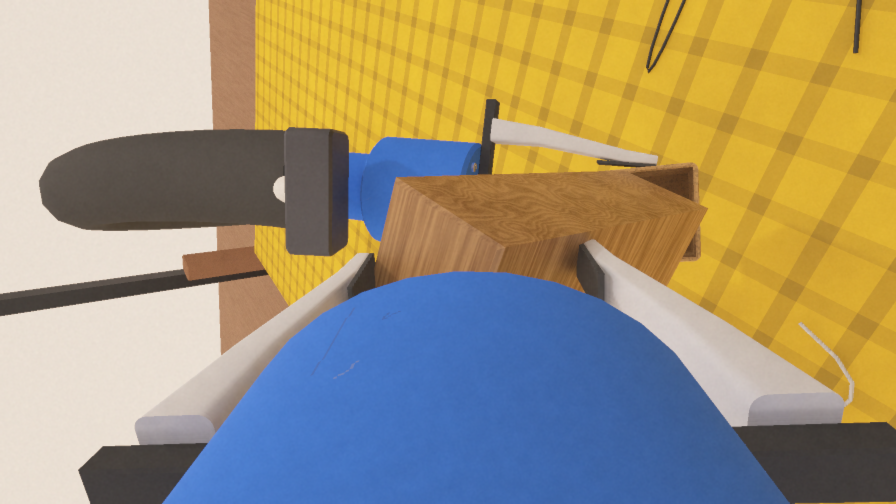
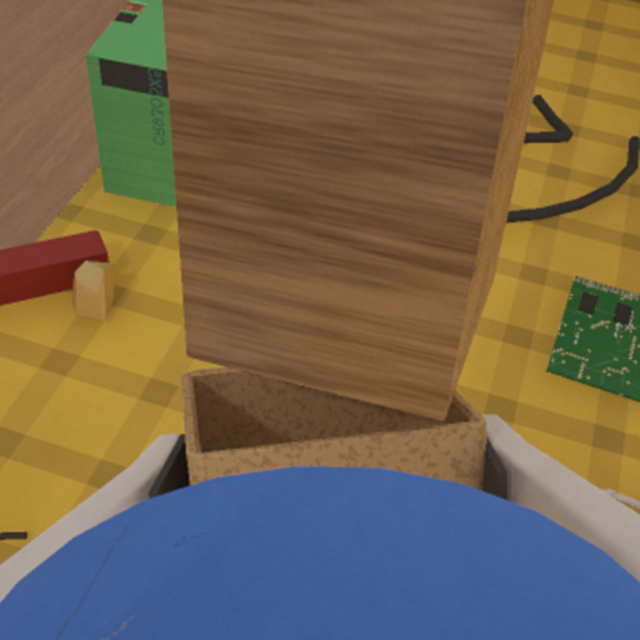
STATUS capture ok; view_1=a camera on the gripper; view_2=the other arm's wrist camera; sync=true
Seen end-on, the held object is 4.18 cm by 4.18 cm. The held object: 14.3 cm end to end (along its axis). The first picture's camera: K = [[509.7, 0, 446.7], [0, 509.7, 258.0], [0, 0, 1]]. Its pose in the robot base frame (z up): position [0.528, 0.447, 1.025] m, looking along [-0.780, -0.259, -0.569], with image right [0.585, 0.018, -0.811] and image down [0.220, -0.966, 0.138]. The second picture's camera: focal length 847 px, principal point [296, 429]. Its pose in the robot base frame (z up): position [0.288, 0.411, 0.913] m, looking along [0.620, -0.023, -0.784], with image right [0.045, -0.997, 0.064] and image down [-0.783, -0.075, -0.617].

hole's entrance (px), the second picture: [316, 393]
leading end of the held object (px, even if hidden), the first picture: [645, 229]
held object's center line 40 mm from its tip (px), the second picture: [371, 85]
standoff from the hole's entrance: 12.4 mm
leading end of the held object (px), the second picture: [350, 321]
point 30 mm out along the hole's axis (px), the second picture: [306, 220]

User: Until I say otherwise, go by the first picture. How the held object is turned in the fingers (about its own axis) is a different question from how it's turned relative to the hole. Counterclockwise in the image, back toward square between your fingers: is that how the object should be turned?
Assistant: Yes

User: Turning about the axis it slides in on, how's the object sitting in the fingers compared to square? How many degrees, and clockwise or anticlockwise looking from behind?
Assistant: 27 degrees clockwise
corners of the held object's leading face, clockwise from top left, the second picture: [283, 245], [484, 288], [436, 420], [197, 359]

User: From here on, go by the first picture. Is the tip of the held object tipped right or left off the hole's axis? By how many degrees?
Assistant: right, 22°

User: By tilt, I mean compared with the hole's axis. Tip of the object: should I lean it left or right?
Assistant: Left.
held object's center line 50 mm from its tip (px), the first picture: [592, 241]

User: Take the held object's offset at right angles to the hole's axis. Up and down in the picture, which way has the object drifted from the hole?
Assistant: Down
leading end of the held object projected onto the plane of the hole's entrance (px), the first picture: [645, 228]
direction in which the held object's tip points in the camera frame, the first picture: [0.70, -0.13, 0.70]

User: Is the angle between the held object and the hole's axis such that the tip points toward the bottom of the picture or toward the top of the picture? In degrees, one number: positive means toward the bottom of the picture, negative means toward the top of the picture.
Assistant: -4

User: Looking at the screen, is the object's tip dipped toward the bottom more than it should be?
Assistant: No
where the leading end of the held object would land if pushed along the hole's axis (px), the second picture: [353, 390]
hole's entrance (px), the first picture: [646, 215]

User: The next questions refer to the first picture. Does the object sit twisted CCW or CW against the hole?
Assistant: It sits twisted 29° CW.

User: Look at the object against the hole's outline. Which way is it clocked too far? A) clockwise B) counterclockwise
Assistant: A
